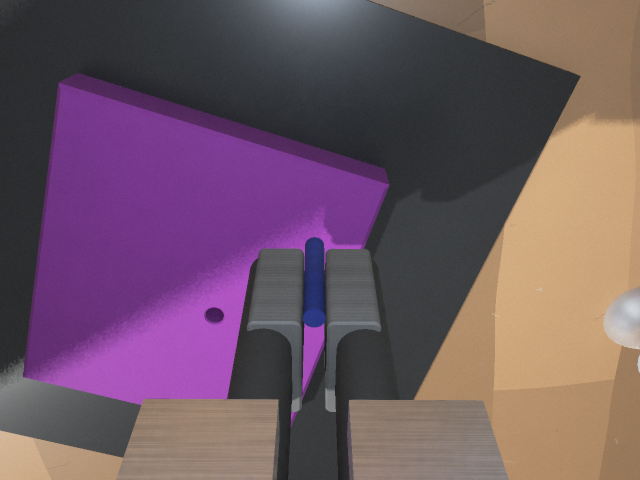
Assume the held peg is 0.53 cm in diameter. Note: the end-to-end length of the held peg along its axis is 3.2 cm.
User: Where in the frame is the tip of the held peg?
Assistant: (314, 245)
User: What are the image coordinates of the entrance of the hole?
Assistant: (214, 315)
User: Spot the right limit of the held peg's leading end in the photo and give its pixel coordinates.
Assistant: (324, 246)
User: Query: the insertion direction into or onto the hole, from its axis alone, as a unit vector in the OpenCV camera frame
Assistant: [0.00, -0.45, 0.89]
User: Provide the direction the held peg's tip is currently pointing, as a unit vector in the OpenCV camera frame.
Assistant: [0.00, -0.50, 0.86]
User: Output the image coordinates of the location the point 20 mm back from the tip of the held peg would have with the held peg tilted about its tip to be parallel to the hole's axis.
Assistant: (314, 283)
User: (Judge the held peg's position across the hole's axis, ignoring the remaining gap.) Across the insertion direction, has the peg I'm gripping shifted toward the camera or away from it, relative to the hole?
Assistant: It has shifted toward the camera.
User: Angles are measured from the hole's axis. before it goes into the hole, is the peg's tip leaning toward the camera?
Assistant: yes
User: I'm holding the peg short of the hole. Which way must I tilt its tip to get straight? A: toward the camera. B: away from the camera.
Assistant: B
